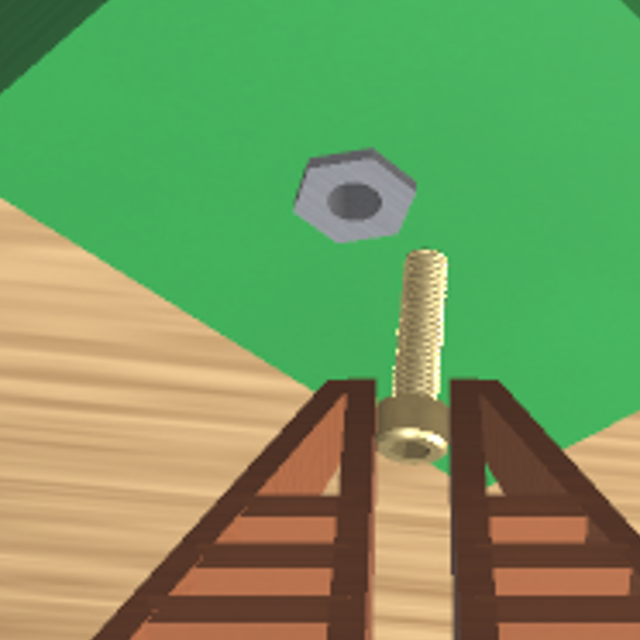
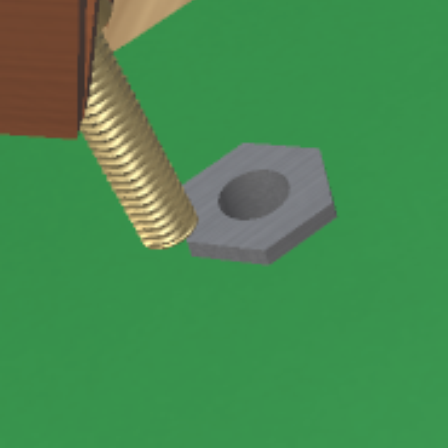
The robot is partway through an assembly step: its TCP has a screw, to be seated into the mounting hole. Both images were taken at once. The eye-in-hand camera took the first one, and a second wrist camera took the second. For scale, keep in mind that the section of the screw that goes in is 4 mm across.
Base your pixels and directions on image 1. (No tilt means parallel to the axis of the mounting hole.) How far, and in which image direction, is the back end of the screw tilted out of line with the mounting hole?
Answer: 4° to the left
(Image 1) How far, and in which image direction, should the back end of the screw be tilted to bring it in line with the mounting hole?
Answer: 4° to the right
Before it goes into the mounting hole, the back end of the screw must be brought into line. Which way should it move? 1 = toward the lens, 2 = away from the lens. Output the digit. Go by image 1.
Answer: 1
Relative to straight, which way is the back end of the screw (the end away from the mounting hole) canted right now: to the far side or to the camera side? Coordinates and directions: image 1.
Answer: Far side
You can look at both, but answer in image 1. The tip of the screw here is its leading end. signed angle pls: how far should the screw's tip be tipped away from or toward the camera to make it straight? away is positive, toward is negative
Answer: +9°
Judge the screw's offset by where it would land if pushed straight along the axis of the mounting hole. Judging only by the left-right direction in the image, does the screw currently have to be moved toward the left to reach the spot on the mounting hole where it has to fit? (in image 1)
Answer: Yes
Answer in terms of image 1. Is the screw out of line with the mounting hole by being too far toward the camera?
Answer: No
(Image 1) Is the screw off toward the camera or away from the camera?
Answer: away from the camera
